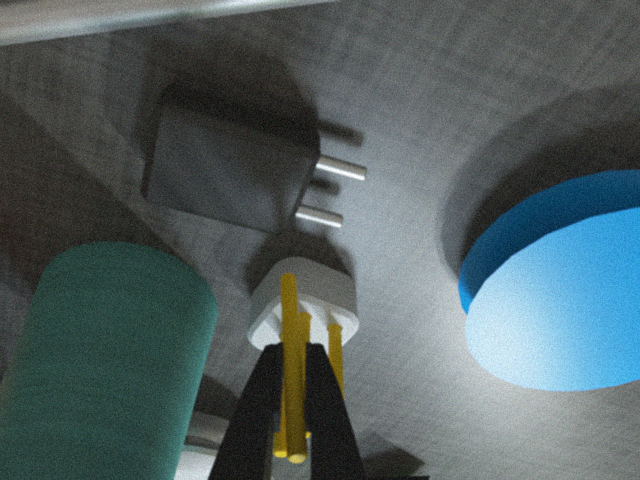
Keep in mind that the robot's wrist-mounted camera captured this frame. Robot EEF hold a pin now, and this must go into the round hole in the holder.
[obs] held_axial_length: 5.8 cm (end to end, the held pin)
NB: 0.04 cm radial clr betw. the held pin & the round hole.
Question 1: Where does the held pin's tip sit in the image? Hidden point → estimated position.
[288, 277]
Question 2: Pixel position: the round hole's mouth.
[316, 347]
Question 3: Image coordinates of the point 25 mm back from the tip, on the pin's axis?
[291, 342]
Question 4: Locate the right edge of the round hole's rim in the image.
[324, 347]
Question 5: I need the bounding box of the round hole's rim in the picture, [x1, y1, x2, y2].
[308, 342, 324, 351]
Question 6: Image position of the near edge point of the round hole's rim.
[317, 342]
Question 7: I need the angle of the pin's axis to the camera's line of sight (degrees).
44
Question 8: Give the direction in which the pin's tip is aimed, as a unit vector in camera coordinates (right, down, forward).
[-0.08, -0.65, 0.76]
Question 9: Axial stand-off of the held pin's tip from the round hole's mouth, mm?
3.8 mm
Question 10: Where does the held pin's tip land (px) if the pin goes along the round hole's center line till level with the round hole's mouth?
[288, 268]
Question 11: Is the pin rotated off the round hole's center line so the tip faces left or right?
Left
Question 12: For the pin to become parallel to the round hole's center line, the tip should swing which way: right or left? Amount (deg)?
4° right
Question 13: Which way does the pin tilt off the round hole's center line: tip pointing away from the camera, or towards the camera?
Away
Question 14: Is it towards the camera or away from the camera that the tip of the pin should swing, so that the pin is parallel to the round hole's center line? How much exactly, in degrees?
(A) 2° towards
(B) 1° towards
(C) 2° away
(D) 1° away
A
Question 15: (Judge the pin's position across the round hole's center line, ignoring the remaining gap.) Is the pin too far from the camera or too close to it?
Too close to the camera, by 39.6 mm.
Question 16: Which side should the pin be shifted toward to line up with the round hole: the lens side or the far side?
the far side
